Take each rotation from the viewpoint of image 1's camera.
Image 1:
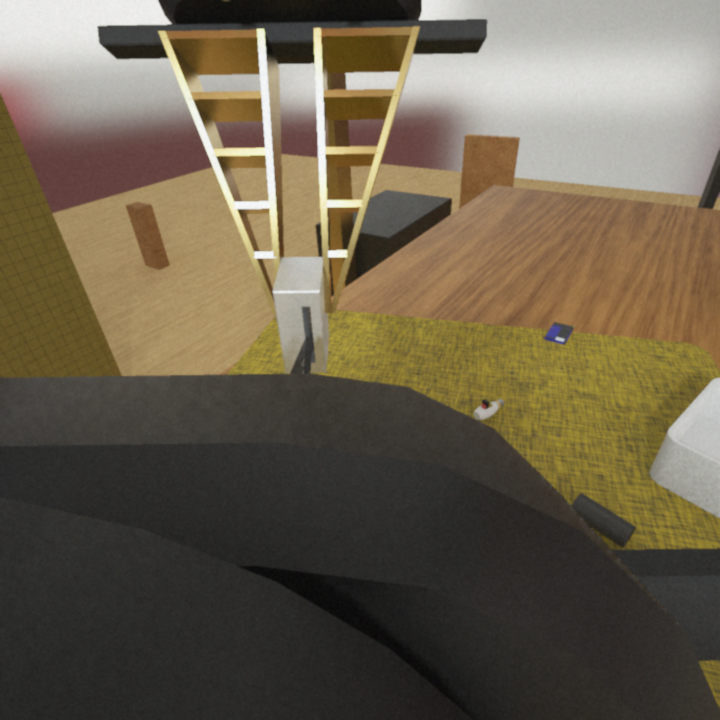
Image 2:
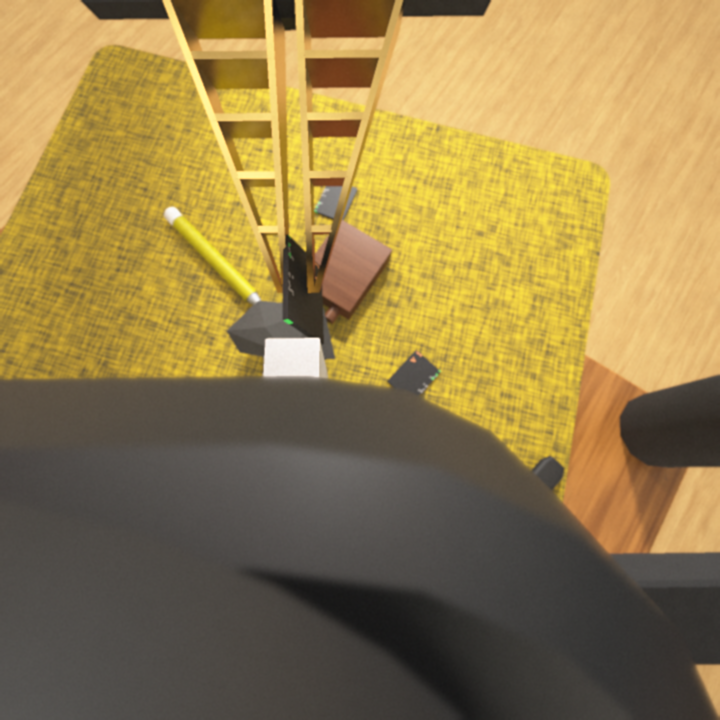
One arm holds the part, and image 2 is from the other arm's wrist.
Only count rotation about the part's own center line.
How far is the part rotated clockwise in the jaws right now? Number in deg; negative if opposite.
23.6

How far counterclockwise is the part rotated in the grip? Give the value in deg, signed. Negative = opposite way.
-23.6

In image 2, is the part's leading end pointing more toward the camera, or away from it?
Toward
